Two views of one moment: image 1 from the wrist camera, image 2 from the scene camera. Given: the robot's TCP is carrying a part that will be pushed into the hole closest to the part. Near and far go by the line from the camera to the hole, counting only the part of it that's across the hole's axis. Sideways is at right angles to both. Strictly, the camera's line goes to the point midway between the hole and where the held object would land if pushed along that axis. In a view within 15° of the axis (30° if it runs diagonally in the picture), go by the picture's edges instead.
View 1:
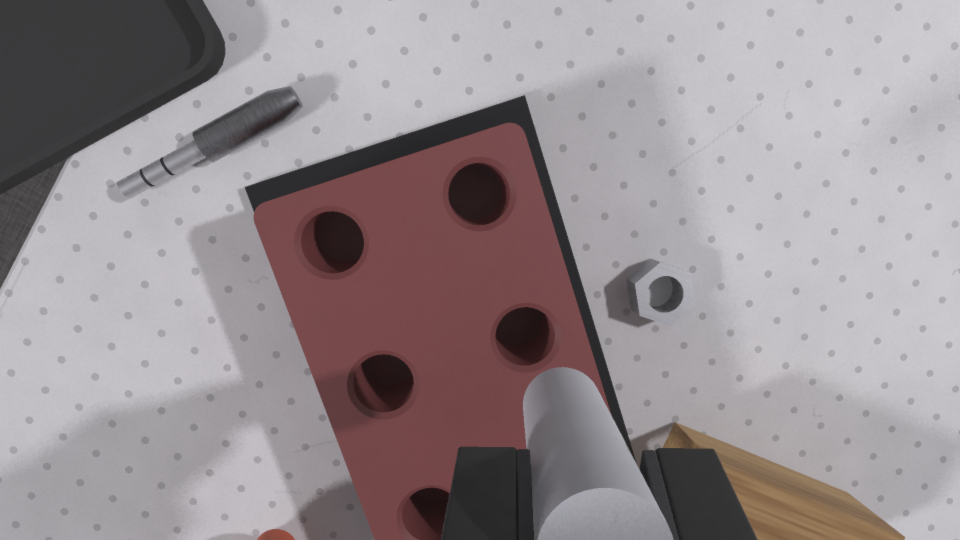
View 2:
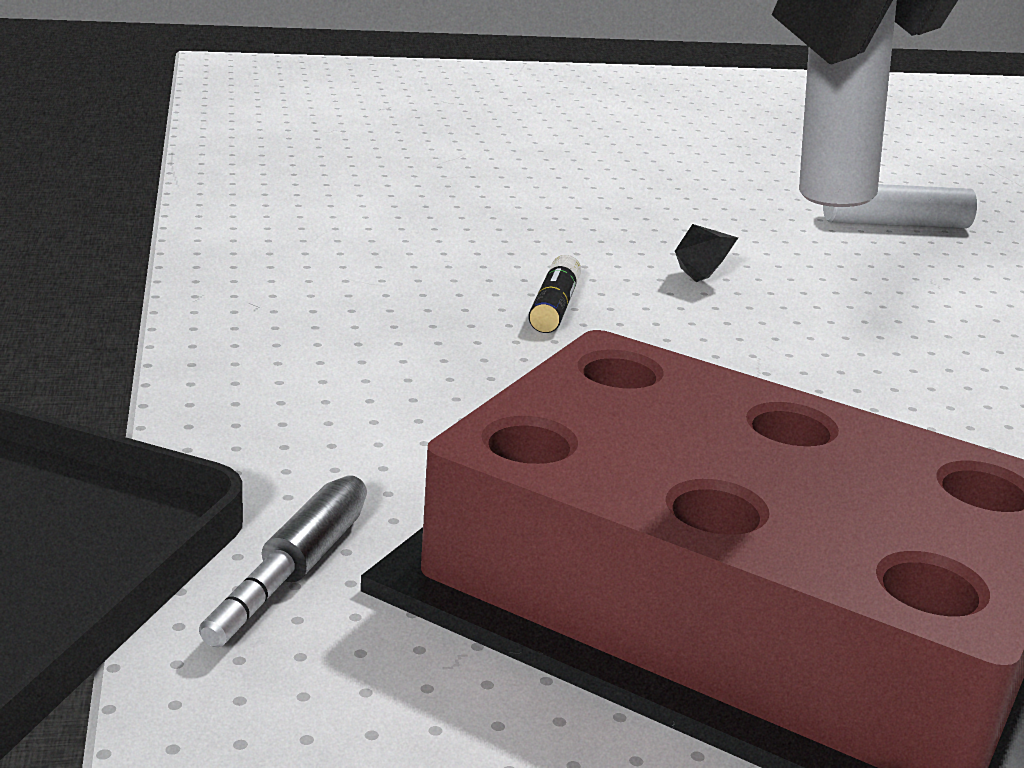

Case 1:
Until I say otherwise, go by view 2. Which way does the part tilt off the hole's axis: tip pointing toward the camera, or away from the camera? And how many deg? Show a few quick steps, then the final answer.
Tip at (837,194)
20 mm back along its center line: (845,101)
If it were straight, that would be at (856,100)
The difference has a component of 1.3 px toward the camera
At about 1.18 px/mm, that's 1.3 / 1.18 = 1.1 mm
Its tail end leans asin(1.1 / 20) = 3° that way, so its tip points away from the camera
Final answer: 3 degrees away
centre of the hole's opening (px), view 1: (525,337)
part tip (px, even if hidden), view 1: (561,404)
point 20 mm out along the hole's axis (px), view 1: (535,356)
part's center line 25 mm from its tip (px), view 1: (574,448)
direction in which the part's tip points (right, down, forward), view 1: [0.05, -0.08, 1.00]
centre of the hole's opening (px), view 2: (792,423)
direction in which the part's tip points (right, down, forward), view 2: [0.04, 0.88, 0.48]
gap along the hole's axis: 54.9 mm
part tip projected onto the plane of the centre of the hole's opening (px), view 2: (793,423)
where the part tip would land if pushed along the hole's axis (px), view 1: (526,338)
